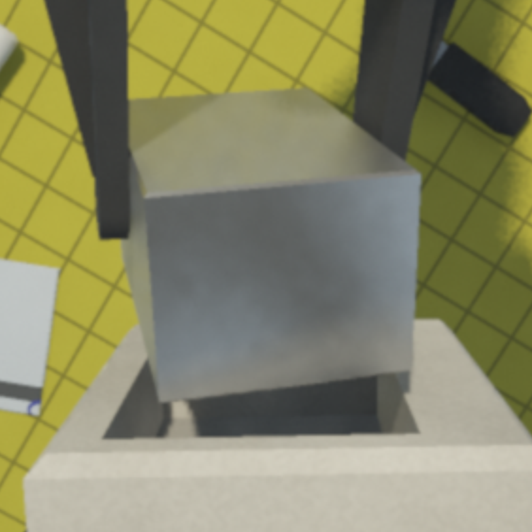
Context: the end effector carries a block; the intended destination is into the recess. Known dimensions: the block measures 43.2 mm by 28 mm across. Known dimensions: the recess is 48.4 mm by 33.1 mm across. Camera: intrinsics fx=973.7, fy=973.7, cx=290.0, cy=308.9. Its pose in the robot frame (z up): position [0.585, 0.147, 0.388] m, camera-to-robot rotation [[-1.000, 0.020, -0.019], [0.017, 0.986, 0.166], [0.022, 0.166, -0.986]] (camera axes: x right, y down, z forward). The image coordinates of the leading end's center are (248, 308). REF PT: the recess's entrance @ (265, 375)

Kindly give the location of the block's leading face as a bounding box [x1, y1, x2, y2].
[122, 241, 411, 405]
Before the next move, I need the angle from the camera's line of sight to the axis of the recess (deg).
75
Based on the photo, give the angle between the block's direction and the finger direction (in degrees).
9
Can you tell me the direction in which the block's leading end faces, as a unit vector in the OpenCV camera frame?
[0.01, 0.91, 0.41]
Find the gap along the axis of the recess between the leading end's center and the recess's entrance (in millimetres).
8.4
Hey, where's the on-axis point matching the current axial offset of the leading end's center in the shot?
(264, 310)
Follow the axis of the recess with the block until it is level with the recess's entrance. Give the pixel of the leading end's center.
(249, 372)
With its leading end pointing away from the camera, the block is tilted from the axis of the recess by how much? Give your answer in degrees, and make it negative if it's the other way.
+13
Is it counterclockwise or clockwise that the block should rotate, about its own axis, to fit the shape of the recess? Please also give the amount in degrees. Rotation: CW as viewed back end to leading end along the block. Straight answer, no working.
14 deg clockwise
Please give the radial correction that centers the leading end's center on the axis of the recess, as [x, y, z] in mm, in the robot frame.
[-2.0, 0.0, 1.3]
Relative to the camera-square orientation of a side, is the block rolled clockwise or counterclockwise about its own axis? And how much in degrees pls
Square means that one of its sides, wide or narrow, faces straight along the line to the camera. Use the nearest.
11 deg counterclockwise
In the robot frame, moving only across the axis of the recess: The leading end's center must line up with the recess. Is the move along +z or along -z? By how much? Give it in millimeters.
1.3 mm +z
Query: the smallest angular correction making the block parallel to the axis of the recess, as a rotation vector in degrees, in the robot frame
[13, 0, 0]
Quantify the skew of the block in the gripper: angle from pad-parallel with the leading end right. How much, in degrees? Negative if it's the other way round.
+3
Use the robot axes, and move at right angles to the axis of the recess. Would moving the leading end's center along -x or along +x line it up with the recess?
-x
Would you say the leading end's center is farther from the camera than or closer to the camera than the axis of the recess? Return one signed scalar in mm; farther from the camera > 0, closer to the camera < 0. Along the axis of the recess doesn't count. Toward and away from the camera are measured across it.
+1.4
